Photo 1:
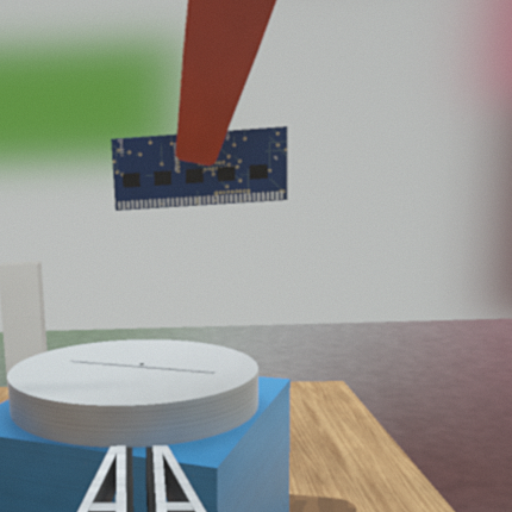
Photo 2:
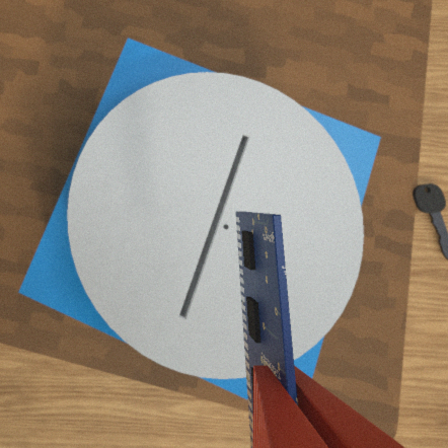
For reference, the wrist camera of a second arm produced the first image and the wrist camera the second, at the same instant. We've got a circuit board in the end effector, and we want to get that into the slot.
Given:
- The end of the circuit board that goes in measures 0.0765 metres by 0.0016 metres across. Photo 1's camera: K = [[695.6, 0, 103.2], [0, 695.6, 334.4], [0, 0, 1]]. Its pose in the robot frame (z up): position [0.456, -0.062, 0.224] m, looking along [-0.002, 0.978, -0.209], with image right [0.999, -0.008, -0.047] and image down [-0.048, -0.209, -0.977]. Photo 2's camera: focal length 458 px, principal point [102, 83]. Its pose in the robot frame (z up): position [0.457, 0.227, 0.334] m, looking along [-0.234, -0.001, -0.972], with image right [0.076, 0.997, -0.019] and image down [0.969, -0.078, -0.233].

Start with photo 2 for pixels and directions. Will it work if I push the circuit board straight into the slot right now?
No. Swing the circuit board's back end 2° right, pivoting on its leading end. Roll it 23° clockwise, as seen from its back end. Shift the circuit board 10.7 mm right and 30.9 mm up in the image. Then slide it straight in.
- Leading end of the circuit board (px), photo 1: [200, 205]
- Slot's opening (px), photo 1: [138, 366]
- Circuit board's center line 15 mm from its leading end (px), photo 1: [199, 171]
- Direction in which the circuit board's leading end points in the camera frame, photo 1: [0.07, 0.97, 0.25]
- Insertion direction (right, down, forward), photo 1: [0.05, 0.98, 0.21]
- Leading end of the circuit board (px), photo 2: [249, 381]
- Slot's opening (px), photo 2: [215, 222]
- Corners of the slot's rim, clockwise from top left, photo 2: [242, 136], [247, 139], [186, 315], [180, 312]
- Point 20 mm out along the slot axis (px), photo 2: [227, 225]
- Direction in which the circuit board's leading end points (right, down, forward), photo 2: [0.06, 0.25, 0.97]
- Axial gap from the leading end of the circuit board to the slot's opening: 76.8 mm
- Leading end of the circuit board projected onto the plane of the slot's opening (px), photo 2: [192, 303]
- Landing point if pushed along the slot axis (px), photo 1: [203, 370]
